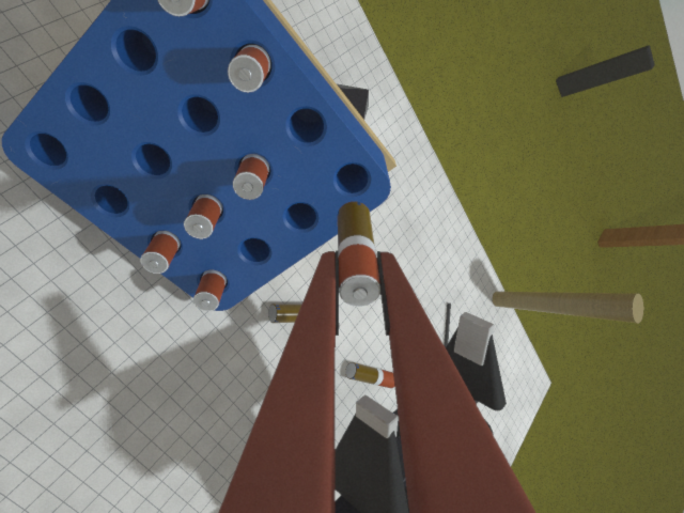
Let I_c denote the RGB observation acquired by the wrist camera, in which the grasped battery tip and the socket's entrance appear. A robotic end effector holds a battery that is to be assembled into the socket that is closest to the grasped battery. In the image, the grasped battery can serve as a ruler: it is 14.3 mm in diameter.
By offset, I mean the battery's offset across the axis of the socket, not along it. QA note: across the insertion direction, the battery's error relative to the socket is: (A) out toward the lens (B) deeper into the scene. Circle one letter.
A

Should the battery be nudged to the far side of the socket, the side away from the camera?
Yes
